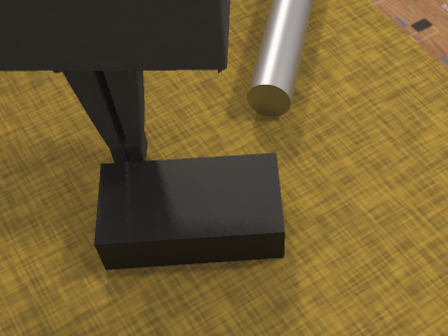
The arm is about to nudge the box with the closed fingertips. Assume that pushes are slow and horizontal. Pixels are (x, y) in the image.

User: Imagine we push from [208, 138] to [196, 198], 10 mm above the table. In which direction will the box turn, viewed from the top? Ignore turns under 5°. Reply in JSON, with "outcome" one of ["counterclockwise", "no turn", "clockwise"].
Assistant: {"outcome": "no turn"}
